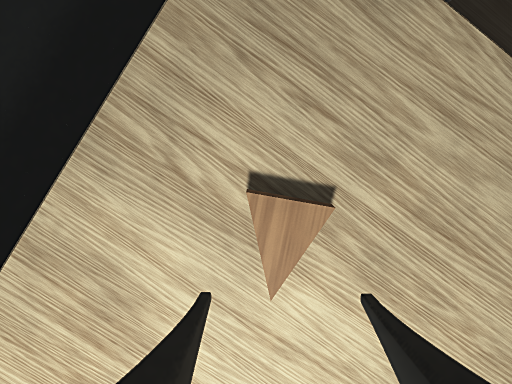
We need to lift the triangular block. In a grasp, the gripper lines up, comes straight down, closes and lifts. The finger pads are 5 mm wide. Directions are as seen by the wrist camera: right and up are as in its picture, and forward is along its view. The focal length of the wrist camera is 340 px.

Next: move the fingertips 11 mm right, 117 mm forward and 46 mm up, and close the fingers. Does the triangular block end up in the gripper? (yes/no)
no

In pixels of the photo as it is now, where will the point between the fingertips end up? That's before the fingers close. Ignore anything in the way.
(286, 186)

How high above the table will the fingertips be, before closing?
5 mm
